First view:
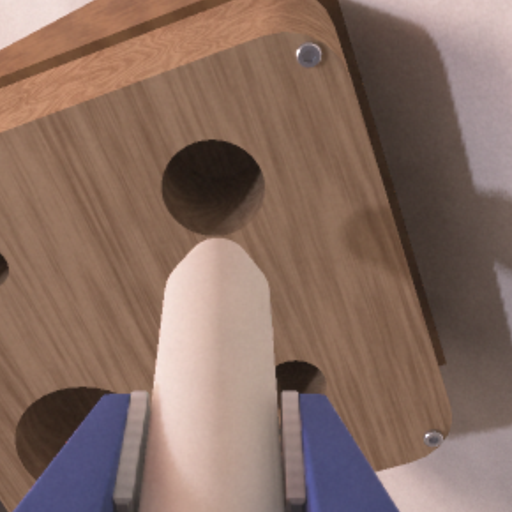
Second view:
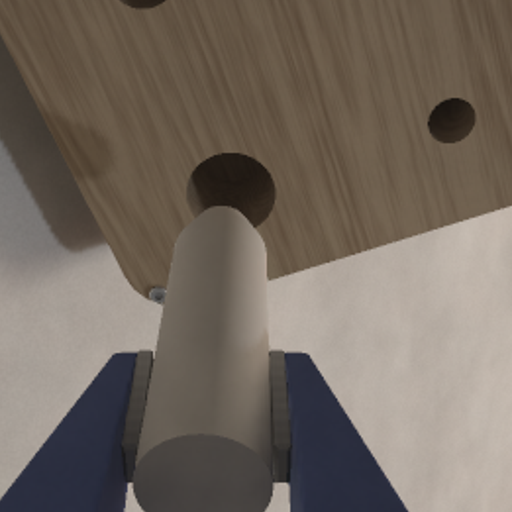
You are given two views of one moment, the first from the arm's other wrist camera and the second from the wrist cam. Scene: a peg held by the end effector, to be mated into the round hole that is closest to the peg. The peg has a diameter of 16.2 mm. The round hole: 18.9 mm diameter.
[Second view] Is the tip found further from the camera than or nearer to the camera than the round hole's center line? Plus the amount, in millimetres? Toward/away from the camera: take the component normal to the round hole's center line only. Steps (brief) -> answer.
The second view: tip at [221, 231], round hole at [230, 194]
The first view: tip at [218, 266], round hole at [213, 189]
Let g be the gap along the axis, d the offset away from the second view's camera, and s the offset to the right in the second view
s ≈ -1.6 mm
In the second view it looks 6.7 mm out along the axis: 0.42 g + 0.91 d + 0.01 s = 6.7
In the first view it looks 12.2 mm out along the axis: 0.4 g - 0.91 d + 0.05 s = 12.2
Solving: g = 23.2 mm, d = -3.3 mm
So: nearer, 3.3 mm
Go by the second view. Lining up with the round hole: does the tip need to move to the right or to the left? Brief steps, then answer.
Tip at [221, 231], round hole at [230, 194]
Gap along the axis ≈ 23.0 mm
Pushed straight in, it lands at [223, 179]
Its miss has a component of 7.5 px to the left
Scale that way ≈ 4.78 px/mm
Offset = 7.5 / 4.78 = 1.6 mm
So: right
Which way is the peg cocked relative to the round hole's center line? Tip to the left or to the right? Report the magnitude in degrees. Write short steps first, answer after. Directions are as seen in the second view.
Tip at [221, 231]
50 mm back along its center line: [209, 404]
If it were straight, that would be at [214, 408]
The difference has a component of 5.8 px to the left
At about 7.64 px/mm, that's 5.8 / 7.64 = 0.8 mm
Its tail end leans asin(0.8 / 50) = 1° that way, so its tip points to the right
So: right, 1°
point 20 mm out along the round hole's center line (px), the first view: [209, 238]
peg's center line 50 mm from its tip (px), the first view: [213, 475]
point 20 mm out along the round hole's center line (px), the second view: [229, 239]
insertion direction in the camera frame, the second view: [0.00, -0.54, 0.84]
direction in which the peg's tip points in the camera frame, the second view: [0.01, -0.53, 0.85]
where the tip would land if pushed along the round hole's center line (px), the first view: [221, 206]
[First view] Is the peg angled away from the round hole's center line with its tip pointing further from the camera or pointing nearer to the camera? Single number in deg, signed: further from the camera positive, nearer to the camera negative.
-1
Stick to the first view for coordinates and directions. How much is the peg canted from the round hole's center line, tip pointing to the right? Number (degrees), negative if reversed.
-1
